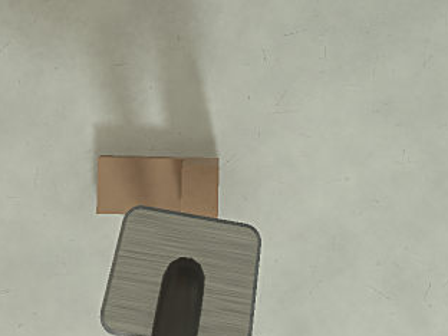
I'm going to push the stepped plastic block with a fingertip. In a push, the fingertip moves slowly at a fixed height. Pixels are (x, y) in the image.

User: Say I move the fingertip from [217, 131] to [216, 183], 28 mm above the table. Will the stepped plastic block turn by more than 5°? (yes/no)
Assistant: yes
